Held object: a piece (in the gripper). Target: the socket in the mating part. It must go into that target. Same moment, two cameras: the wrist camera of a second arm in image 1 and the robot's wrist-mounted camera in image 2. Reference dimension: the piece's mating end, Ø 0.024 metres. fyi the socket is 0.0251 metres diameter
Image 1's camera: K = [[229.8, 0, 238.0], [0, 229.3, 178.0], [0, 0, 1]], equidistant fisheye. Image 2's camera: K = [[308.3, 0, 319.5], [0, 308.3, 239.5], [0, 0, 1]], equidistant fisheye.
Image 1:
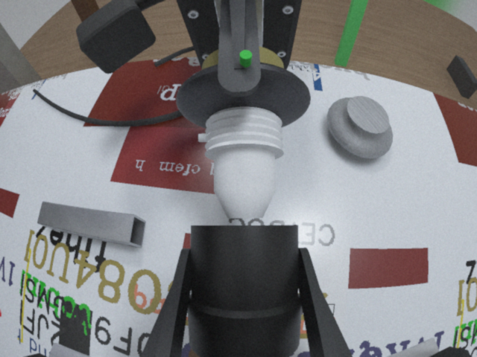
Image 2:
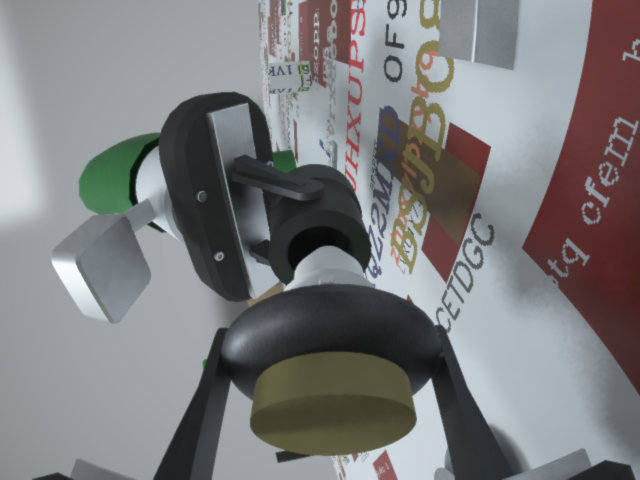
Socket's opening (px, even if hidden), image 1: [244, 226]
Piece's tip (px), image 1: [245, 217]
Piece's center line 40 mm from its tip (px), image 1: [243, 119]
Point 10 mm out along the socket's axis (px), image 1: [244, 199]
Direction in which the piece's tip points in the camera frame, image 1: [0.01, 0.99, -0.15]
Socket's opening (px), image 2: [320, 256]
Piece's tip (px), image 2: [328, 261]
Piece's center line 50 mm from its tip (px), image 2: [332, 378]
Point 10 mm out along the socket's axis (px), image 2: [322, 272]
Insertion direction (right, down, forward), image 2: [-0.07, -0.54, 0.84]
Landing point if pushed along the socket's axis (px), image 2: [327, 256]
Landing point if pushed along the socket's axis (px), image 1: [245, 226]

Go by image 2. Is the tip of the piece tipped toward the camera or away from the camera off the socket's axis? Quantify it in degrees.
Away, 1°

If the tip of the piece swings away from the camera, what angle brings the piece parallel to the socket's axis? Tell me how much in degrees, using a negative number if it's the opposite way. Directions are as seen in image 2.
-1

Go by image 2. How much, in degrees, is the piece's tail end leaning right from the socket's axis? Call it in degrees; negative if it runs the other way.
-4

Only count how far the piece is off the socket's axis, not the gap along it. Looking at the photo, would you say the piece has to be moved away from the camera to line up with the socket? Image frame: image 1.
No

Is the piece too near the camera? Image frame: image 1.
No
